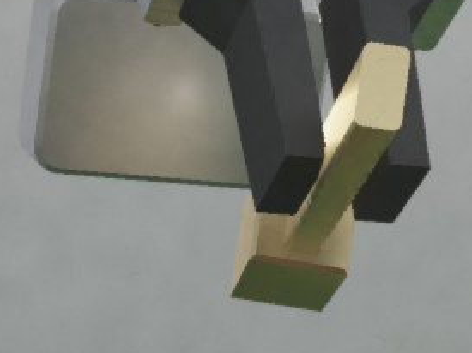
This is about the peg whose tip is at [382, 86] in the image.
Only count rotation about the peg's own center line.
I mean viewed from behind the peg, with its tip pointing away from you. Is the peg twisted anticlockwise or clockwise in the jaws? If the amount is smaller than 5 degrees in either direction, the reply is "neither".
anticlockwise
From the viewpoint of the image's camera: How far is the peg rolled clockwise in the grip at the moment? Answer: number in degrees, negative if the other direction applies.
+9
